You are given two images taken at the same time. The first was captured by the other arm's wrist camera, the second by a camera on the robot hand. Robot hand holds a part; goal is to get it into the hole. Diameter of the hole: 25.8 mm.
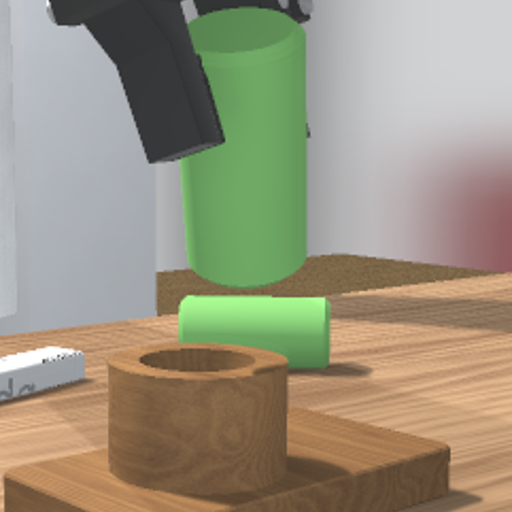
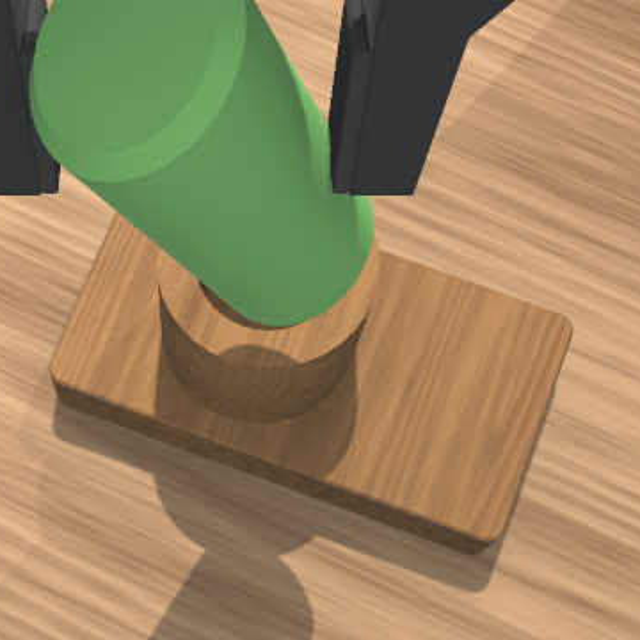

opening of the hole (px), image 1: (196, 359)
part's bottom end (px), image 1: (246, 260)
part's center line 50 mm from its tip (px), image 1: (237, 42)
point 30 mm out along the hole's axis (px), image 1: (197, 224)
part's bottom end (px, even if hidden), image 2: (294, 245)
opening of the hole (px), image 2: (268, 262)
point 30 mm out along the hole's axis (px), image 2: (283, 146)
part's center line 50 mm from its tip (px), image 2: (134, 59)
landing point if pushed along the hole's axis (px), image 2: (281, 319)
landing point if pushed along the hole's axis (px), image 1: (246, 362)

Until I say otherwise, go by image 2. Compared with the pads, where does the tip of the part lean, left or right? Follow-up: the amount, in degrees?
right, 25°

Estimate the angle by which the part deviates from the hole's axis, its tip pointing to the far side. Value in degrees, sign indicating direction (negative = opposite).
13

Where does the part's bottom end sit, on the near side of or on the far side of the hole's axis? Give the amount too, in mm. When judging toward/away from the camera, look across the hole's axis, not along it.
near side, 10.3 mm

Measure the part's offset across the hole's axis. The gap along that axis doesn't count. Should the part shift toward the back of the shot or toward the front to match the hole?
Toward the back

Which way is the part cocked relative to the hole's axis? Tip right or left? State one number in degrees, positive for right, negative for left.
23

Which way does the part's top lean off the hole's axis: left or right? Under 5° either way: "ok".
left

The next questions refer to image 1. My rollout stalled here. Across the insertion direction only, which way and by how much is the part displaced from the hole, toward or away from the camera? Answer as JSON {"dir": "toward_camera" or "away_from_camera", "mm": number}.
{"dir": "toward_camera", "mm": 2.5}
